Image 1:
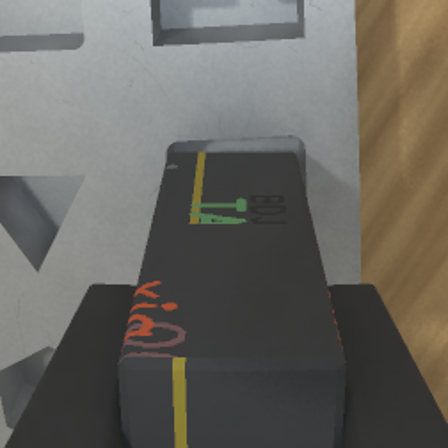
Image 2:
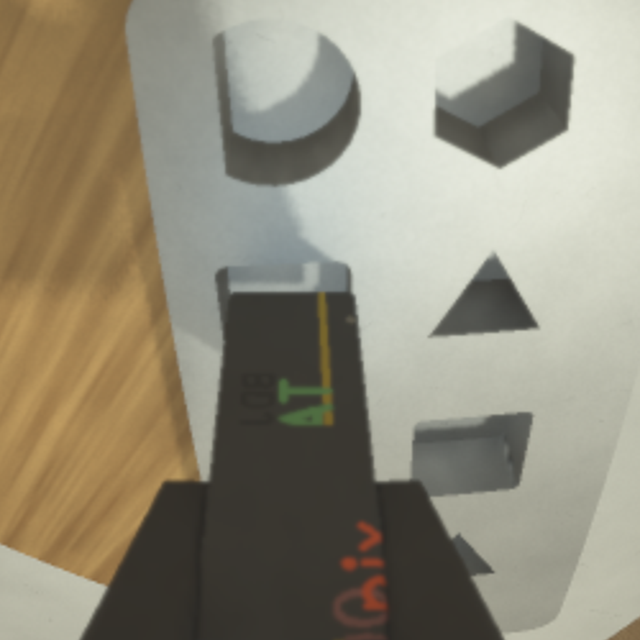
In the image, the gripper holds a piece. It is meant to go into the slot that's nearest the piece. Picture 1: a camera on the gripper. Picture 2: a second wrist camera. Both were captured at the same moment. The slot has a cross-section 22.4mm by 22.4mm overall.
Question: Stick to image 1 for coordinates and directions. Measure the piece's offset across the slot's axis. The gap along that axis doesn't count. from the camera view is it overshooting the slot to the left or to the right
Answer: to the left
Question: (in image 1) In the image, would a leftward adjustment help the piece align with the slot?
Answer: No
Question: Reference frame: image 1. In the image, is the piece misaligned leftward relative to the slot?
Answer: Yes
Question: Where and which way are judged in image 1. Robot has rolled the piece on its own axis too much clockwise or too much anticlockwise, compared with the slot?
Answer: clockwise
